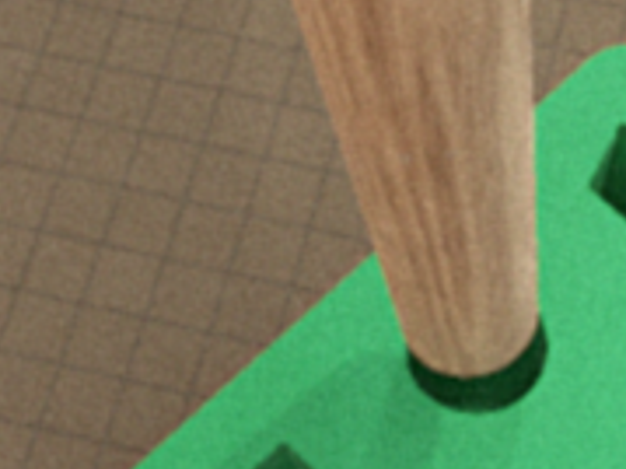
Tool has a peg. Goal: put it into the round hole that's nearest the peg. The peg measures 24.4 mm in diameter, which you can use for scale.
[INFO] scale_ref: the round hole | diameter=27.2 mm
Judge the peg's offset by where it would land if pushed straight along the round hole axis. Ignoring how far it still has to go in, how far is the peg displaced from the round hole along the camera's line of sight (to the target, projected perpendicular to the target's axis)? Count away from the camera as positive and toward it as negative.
+1.2 mm
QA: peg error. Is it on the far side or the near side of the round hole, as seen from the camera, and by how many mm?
Far side, 1.2 mm
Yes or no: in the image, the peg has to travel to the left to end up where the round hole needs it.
No
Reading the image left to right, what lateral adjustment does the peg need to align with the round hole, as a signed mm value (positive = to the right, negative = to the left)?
+2.0 mm
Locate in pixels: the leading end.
(468, 310)
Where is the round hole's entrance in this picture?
(475, 345)
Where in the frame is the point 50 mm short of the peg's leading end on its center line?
(441, 156)
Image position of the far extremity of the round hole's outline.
(481, 278)
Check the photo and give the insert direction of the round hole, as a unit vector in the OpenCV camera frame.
[0.00, 0.26, 0.96]
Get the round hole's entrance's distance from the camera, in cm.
20.8 cm
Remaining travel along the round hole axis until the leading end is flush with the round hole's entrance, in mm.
12.9 mm
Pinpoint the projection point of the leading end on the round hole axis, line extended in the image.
(478, 317)
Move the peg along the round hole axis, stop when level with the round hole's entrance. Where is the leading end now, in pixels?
(465, 338)
